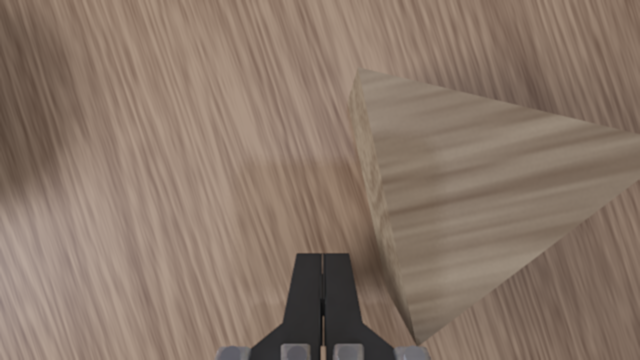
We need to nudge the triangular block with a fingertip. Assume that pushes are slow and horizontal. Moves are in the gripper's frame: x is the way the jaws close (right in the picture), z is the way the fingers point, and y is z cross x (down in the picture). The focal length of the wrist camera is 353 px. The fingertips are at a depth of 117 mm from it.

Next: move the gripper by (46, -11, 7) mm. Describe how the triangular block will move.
It slides, and turns counterclockwise by about 50° (seen from above).

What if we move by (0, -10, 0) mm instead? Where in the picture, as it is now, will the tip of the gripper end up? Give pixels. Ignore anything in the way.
(322, 254)
